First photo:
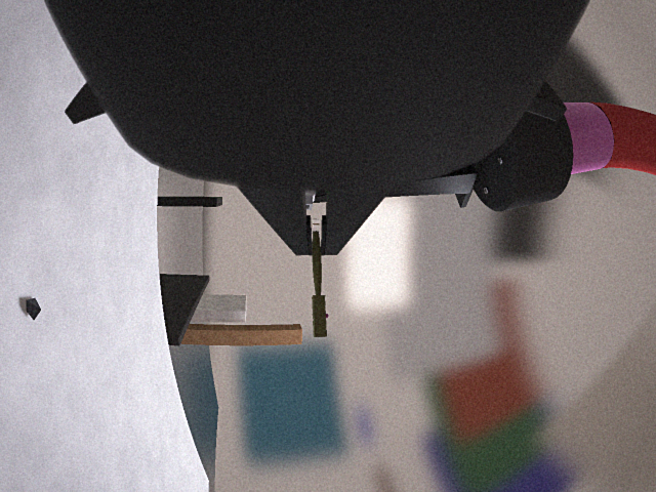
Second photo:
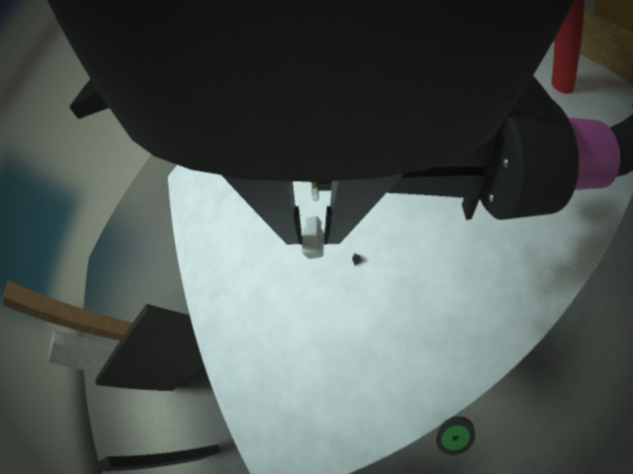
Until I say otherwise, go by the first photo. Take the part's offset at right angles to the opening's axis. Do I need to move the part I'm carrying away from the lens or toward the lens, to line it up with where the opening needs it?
I need to move it away from the lens.
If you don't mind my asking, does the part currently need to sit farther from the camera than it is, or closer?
farther
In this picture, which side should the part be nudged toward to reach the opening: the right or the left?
It should be nudged toward the left.
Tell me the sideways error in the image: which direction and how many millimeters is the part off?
Right, 5.8 mm
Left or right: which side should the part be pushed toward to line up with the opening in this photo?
left
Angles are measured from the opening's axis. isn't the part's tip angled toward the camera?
yes
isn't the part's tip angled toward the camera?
yes
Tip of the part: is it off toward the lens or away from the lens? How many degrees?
Toward the lens, 3°
